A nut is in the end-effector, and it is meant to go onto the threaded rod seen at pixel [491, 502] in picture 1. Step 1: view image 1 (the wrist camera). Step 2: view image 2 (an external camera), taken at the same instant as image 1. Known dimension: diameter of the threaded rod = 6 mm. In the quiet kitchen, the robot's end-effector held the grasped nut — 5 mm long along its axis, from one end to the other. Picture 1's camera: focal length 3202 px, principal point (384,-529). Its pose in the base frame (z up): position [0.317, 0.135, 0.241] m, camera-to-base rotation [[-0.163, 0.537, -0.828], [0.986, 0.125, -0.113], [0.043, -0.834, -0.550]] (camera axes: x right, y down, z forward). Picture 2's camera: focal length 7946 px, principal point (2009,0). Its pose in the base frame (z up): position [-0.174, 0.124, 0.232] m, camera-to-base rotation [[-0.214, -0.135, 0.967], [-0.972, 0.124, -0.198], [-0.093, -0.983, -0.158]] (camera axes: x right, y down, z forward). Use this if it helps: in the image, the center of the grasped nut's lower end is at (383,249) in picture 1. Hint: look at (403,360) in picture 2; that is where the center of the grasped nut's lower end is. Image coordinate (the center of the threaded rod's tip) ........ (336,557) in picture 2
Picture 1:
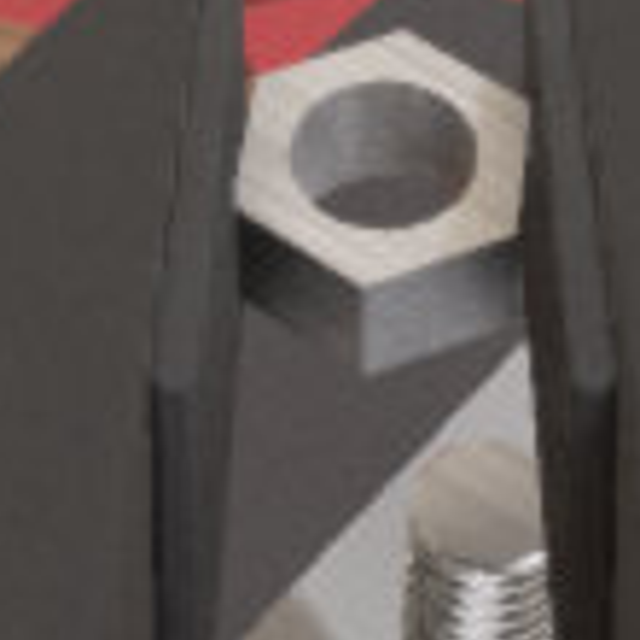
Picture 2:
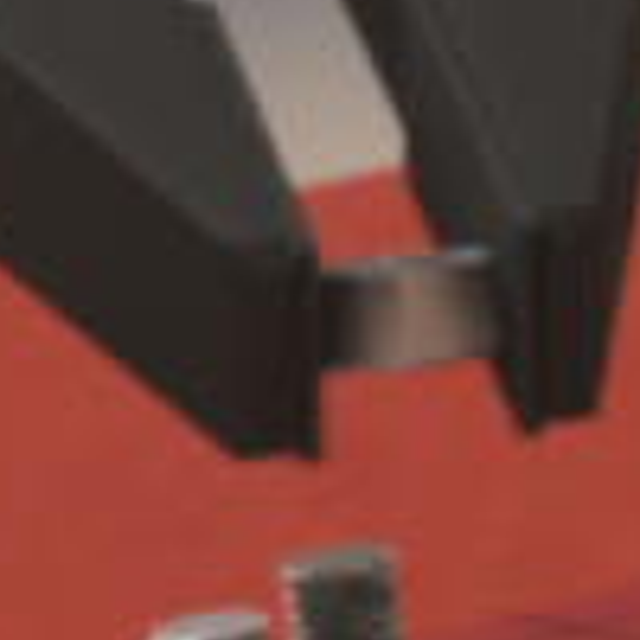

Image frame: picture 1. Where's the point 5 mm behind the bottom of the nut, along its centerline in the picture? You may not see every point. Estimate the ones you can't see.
(383,155)
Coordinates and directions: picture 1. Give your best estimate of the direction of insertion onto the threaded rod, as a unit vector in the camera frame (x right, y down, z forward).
[-0.04, 0.83, 0.55]
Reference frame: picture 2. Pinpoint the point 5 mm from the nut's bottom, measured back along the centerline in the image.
(394,264)
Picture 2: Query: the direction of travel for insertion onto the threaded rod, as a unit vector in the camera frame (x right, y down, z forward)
[0.09, 0.98, 0.16]
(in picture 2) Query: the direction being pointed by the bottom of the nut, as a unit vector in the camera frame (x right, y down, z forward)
[0.08, 0.99, 0.06]
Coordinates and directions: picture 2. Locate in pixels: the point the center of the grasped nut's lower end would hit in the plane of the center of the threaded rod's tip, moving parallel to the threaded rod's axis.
(428,551)
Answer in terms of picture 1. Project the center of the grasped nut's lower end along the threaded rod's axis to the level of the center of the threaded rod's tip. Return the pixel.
(371,444)
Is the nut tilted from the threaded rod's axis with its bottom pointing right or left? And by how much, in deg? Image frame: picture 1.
right, 2°
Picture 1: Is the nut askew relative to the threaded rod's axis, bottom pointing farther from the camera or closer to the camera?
farther
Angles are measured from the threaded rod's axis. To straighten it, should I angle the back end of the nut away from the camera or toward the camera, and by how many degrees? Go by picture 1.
Away from the camera, 5 degrees
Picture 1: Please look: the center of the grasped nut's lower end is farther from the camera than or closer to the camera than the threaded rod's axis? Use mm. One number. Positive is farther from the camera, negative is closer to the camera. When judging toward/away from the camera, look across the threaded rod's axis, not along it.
2.1
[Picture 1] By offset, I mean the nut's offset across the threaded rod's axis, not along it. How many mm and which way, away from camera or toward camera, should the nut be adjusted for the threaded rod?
2.1 mm toward the camera.
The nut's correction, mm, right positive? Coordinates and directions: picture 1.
4.5 mm
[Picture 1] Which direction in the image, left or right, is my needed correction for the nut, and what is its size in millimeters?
Right, 4.5 mm
